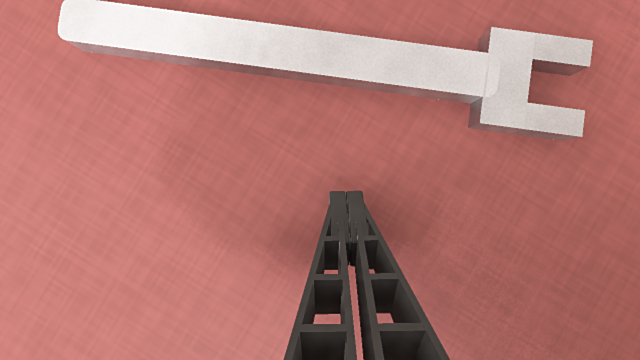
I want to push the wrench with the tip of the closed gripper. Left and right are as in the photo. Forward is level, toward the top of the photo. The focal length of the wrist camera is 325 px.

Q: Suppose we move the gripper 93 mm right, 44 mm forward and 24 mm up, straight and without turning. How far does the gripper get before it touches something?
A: All the way

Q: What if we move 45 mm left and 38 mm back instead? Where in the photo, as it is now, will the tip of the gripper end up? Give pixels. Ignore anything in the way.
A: (239, 292)
